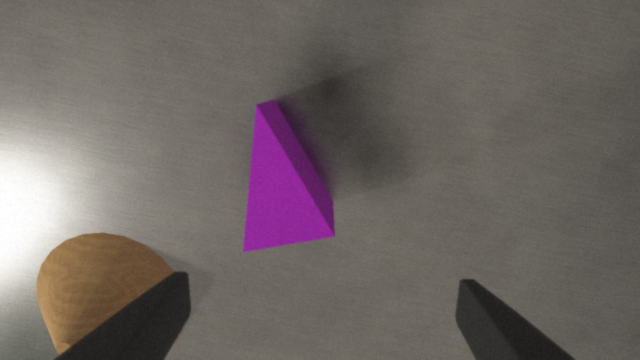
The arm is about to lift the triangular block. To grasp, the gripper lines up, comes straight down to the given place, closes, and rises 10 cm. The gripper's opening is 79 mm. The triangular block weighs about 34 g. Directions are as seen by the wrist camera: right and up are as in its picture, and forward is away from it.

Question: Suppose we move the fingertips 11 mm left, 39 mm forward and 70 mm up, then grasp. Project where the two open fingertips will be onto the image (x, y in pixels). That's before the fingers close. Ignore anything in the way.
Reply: (197, 89) and (392, 92)

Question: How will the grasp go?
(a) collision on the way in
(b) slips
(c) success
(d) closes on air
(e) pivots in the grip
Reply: c
